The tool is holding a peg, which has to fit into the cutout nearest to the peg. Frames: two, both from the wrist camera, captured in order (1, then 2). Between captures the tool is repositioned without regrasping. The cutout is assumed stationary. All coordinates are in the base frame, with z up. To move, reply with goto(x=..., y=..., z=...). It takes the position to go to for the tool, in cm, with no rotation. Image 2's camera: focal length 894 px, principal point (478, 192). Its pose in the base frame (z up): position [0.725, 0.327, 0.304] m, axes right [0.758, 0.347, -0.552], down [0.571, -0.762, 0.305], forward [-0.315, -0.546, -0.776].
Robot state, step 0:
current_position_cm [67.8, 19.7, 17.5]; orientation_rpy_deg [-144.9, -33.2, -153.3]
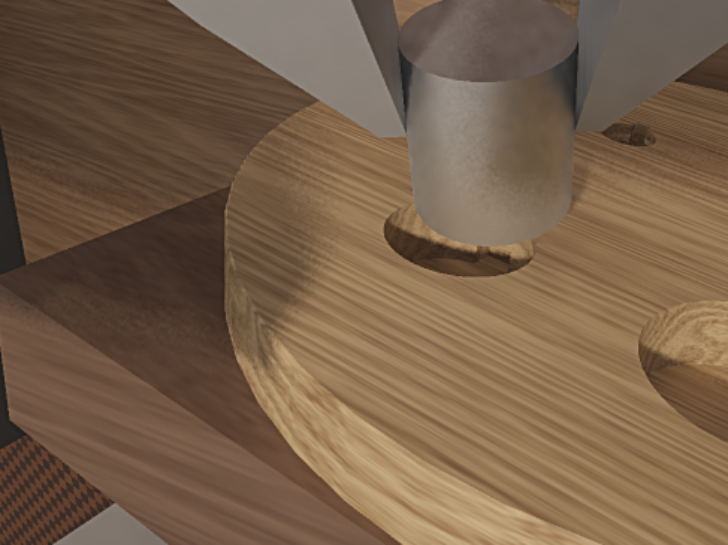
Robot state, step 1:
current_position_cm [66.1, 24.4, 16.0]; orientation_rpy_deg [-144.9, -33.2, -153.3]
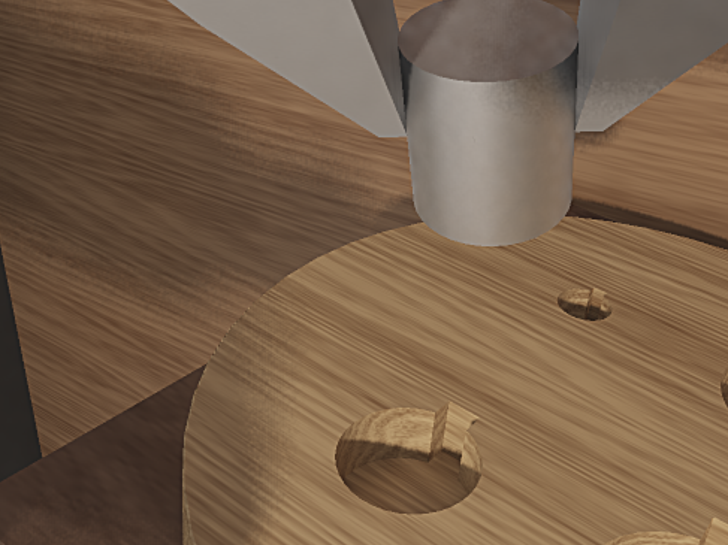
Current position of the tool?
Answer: [66.1, 24.4, 16.0]
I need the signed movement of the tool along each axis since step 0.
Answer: [-1.7, 4.7, -1.5]
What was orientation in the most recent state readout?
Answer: [-144.9, -33.2, -153.3]
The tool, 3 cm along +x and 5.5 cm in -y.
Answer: goto(x=69.1, y=18.9, z=16.0)
